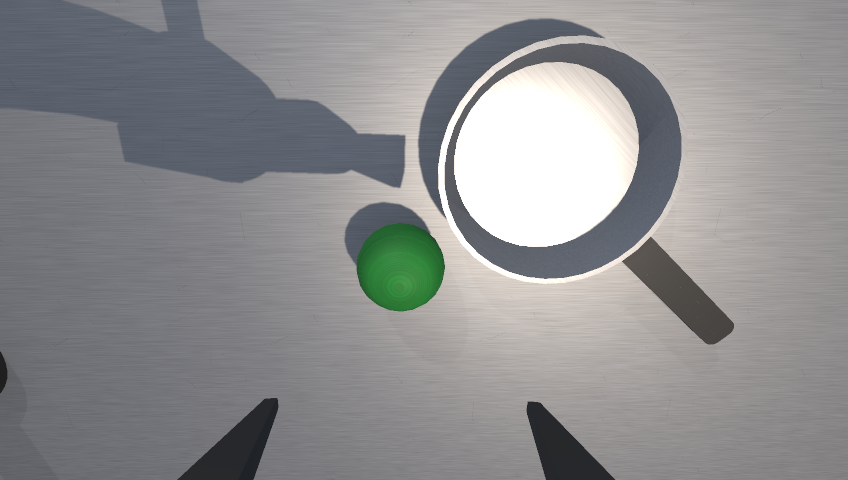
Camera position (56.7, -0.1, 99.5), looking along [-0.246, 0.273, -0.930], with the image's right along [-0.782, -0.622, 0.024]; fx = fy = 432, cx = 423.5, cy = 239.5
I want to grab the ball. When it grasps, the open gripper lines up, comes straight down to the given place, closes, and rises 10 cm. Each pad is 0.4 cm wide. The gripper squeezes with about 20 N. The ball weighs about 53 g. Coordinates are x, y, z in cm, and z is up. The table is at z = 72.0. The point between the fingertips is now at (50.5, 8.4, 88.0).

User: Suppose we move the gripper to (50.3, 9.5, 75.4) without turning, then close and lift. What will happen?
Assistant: It's held firmly, and lifts cleanly.

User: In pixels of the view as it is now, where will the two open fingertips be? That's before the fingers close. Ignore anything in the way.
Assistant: (330, 270) and (467, 273)
